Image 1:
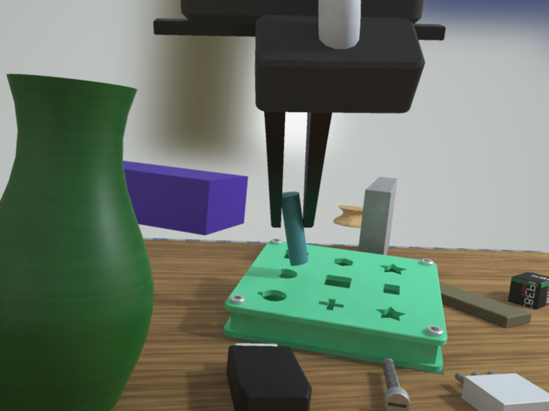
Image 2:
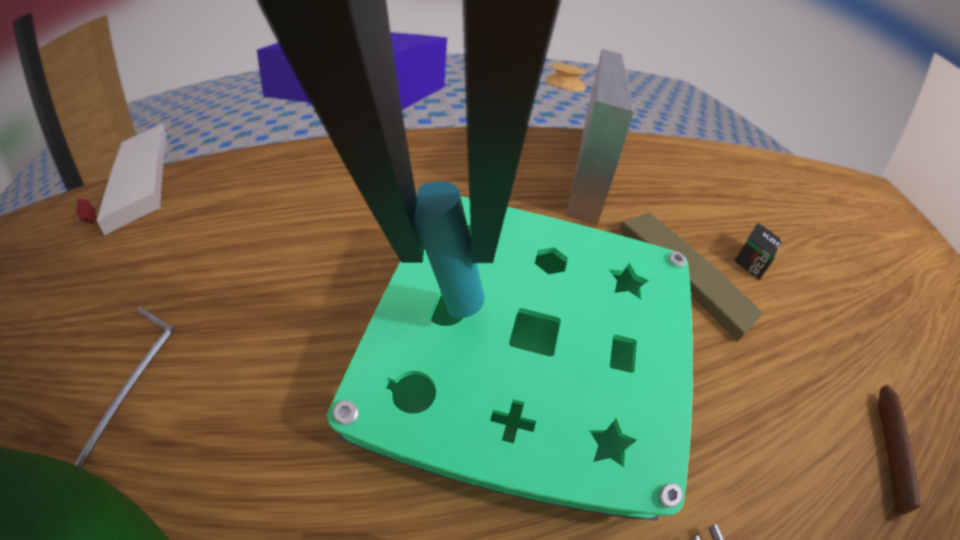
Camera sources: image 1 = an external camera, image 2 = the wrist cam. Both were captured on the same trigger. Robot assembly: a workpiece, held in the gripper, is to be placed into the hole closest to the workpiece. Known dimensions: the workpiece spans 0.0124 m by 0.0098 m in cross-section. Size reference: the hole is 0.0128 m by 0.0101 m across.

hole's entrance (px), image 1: [285, 273]
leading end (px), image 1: [296, 261]
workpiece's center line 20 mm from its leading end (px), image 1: [291, 225]
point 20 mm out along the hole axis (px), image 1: [288, 238]
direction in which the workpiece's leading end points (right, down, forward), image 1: [0.14, 0.96, 0.22]
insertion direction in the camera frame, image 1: [-0.06, 0.96, 0.28]
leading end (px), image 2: [463, 299]
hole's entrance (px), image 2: [446, 307]
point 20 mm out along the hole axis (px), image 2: [444, 267]
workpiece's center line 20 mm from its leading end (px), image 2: [447, 251]
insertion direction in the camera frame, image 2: [-0.04, 0.60, 0.80]
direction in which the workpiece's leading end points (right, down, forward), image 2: [0.16, 0.64, 0.75]
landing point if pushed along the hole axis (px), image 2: [462, 313]
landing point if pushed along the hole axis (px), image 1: [295, 275]

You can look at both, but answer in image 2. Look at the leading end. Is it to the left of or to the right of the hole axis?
right

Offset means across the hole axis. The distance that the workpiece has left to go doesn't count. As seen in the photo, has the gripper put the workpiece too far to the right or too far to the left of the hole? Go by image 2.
It has put it too far to the right.

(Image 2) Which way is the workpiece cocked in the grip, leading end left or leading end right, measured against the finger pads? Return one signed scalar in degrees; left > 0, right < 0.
-9

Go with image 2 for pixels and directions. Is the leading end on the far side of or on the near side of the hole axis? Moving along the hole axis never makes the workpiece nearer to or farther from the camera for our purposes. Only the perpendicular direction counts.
near side

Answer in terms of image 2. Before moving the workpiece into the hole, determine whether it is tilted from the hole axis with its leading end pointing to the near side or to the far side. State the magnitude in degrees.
near side, 5°

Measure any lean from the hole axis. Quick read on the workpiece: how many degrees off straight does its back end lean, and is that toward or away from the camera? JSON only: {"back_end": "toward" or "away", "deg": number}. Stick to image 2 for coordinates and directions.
{"back_end": "away", "deg": 5}

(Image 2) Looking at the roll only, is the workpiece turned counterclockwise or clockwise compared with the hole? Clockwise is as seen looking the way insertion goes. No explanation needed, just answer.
counterclockwise

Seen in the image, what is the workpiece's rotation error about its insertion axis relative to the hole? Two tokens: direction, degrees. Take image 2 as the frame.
anticlockwise 16

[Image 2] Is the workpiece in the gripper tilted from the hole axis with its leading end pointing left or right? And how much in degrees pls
right, 11°

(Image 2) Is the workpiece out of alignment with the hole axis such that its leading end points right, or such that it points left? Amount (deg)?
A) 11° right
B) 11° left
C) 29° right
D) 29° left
A
